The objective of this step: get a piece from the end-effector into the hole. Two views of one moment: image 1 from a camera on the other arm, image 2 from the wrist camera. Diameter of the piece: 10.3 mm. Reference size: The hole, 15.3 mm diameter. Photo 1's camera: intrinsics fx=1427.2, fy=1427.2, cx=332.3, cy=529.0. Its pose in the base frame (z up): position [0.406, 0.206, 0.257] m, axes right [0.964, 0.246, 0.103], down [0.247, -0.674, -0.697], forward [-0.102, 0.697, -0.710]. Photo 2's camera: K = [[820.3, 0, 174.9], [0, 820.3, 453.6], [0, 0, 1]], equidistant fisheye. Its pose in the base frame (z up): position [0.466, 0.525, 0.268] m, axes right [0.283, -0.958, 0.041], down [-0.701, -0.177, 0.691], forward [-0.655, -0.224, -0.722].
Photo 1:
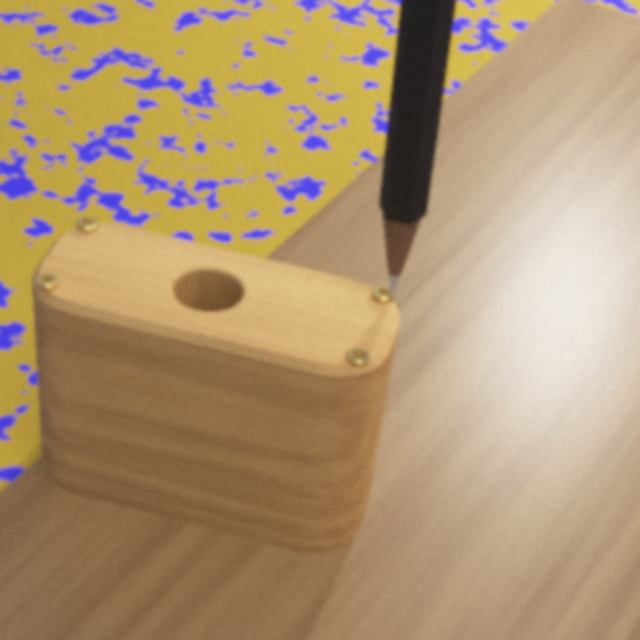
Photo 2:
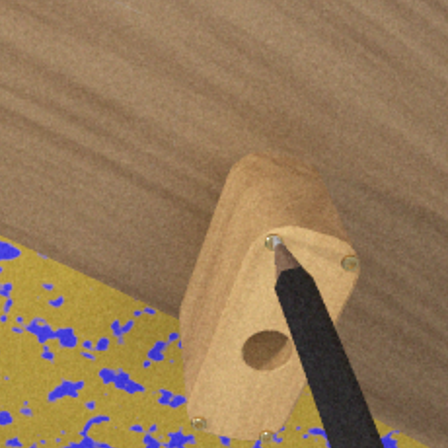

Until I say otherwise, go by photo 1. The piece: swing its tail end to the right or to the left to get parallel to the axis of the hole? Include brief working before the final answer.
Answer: Leading end at [392, 291]
50 mm back along its center line: [417, 90]
If it were straight, that would be at [426, 80]
The difference has a component of 9.4 px to the left
At about 5.19 px/mm, that's 9.4 / 5.19 = 1.8 mm
Its tail end leans asin(1.8 / 50) = 2° that way, so its leading end points to the right
Final answer: Right
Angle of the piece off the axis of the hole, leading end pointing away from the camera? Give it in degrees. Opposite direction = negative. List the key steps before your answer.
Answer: Leading end at [392, 291]
50 mm back along its center line: [417, 90]
If it were straight, that would be at [426, 80]
The difference has a component of 10.0 px nearer to the camera
At about 2.55 px/mm, that's 10.0 / 2.55 = 3.9 mm
Its tail end leans asin(3.9 / 50) = 4° that way, so its leading end points further from the camera
Final answer: 4
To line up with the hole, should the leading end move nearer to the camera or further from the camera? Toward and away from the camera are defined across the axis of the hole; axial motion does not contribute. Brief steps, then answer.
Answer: Photo 1: leading end at [392, 291], hole at [207, 288]
Photo 2: leading end at [275, 237], hole at [267, 352]
Let g be the gap along the axis, d the offset away from photo 1's camera, and s the offset to the right in photo 1
s ≈ 39.9 mm
In photo 1 it looks 2.0 mm out along the axis: 0.81 g + 0.59 d - 0.05 s = 2.0
In photo 2 it looks 8.7 mm across the axis (right is positive): -0.95 d + 0.32 s = 8.7
Solving: g = 1.8 mm, d = 4.3 mm
Final answer: Nearer
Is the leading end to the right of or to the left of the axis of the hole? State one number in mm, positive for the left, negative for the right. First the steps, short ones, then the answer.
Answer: Leading end at [392, 291], hole at [207, 288]
Gap along the axis ≈ 1.7 mm
Pushed straight in, it lands at [391, 298]
Its miss has a component of 183.5 px to the right
Scale that way ≈ 4.6 px/mm
Offset = 183.5 / 4.6 = 39.9 mm
Final answer: -39.9
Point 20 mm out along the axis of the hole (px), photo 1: [211, 209]
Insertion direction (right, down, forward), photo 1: [-0.10, 0.70, 0.71]
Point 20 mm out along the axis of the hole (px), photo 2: [276, 394]
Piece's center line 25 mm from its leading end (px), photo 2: [296, 289]
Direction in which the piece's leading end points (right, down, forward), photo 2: [-0.12, -0.72, 0.69]
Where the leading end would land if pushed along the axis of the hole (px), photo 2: [274, 234]
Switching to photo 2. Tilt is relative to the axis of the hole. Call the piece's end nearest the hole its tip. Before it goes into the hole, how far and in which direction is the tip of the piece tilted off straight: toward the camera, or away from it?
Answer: 4° toward the camera
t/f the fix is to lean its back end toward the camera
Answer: true
